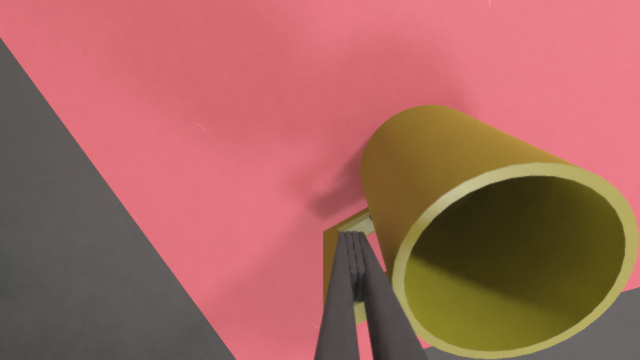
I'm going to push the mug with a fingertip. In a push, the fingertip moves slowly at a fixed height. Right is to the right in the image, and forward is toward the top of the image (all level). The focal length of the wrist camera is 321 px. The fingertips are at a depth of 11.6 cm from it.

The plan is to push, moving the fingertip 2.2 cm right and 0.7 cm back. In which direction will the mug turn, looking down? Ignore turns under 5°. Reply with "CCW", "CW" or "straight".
CCW
